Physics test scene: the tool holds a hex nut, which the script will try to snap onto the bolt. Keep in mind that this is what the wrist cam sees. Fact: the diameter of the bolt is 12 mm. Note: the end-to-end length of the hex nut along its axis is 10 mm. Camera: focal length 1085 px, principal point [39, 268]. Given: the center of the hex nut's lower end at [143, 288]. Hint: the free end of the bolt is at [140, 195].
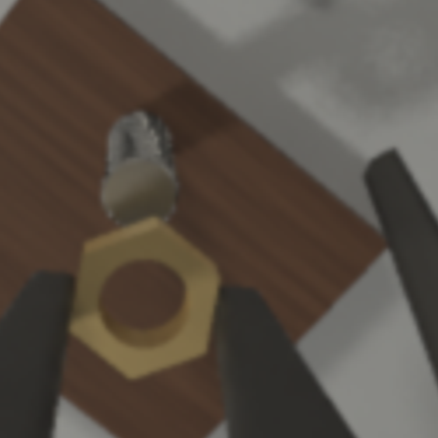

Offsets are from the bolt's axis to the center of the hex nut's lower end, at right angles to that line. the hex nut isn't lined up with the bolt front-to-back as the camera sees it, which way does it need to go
forward, toward the camera
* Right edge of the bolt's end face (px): [177, 194]
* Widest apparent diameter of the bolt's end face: 75 px
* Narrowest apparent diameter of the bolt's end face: 72 px
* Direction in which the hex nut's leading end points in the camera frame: [0.08, -0.20, 0.98]
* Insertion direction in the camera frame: [0.09, -0.29, 0.95]
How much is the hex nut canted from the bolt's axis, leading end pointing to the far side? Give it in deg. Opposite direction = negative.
6
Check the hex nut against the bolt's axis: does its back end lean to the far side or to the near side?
Near side
